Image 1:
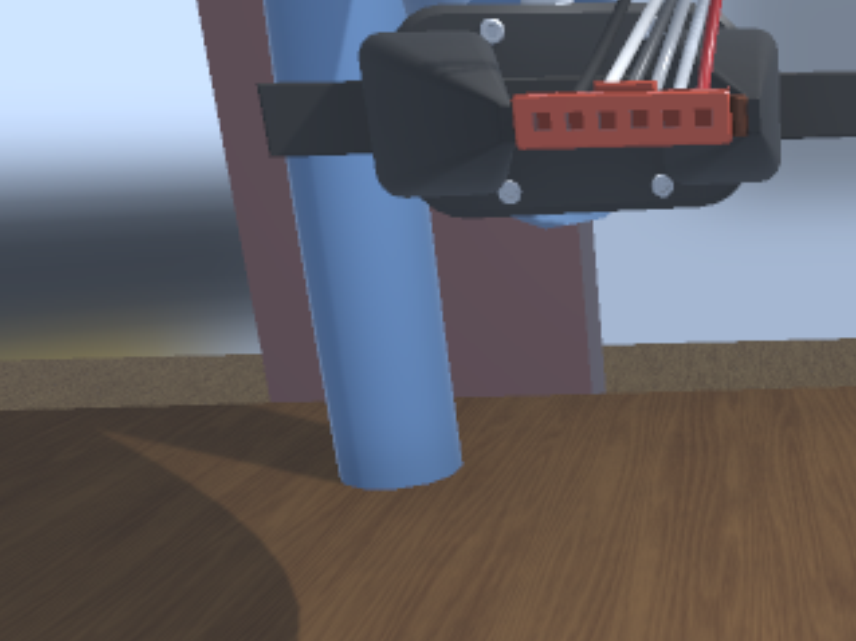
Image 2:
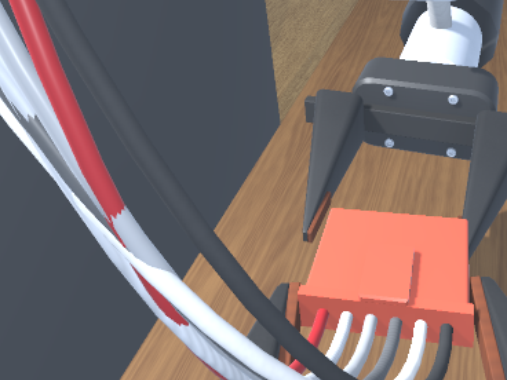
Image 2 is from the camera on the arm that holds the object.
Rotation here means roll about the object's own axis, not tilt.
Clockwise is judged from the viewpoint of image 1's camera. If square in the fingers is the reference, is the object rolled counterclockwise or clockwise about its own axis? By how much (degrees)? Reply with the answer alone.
0 deg
